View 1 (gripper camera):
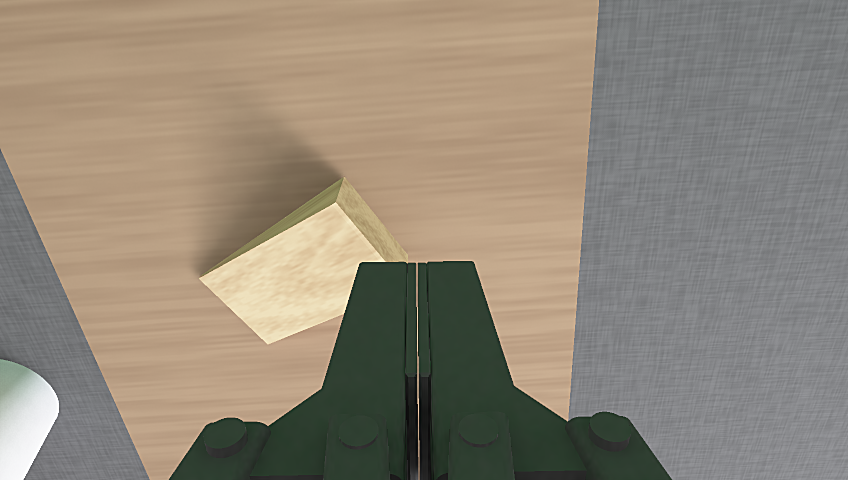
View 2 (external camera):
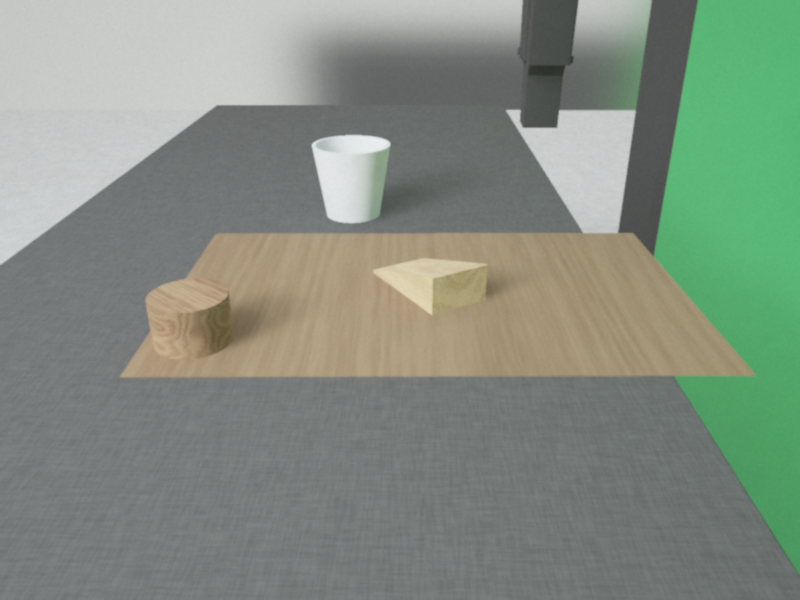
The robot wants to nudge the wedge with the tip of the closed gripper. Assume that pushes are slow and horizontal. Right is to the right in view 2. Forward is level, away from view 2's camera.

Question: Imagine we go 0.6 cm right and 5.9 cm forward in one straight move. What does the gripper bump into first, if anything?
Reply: Nothing
